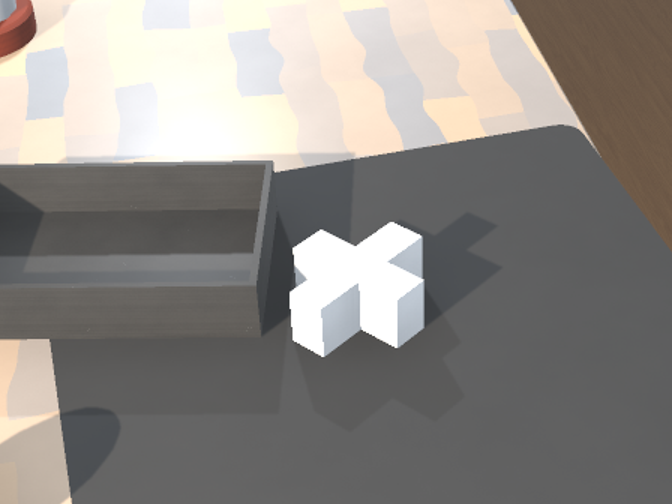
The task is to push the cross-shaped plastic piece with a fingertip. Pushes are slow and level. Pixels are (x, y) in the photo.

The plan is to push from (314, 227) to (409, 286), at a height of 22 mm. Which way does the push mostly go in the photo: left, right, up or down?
right

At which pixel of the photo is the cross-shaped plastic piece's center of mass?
(358, 287)

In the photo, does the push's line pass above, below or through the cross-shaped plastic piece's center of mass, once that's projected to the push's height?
Above it

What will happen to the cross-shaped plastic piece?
It slides, and turns clockwise by about 35° (seen from above).
